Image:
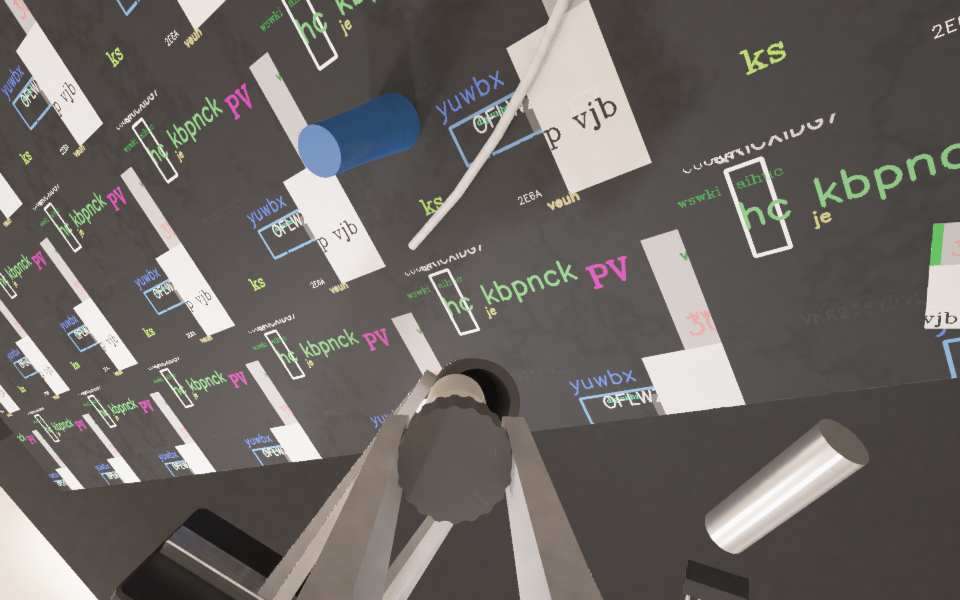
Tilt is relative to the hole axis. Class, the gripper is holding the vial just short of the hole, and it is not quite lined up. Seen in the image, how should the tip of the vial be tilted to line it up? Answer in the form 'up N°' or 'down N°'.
down 5°
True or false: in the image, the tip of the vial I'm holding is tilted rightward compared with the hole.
True
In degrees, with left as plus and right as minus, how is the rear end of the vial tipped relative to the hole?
+4°
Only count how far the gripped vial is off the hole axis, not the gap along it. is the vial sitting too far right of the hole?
no
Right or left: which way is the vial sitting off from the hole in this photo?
left
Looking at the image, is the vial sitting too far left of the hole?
Yes
